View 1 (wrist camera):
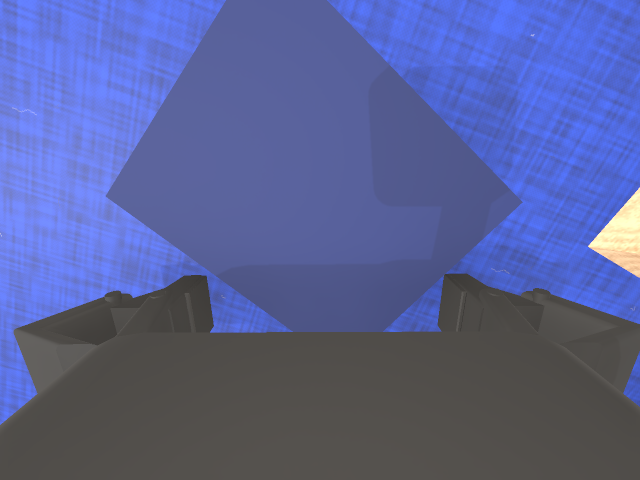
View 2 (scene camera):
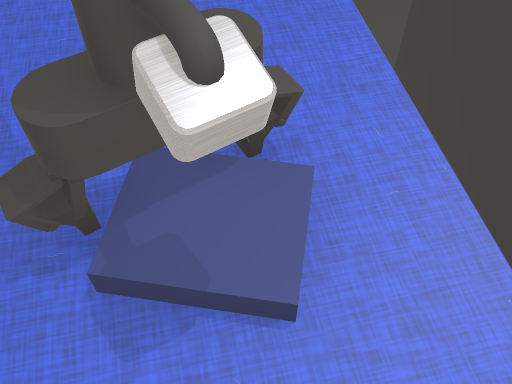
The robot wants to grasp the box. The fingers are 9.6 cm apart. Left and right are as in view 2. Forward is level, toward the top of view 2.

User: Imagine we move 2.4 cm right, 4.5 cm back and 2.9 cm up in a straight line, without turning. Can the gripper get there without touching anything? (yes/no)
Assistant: no
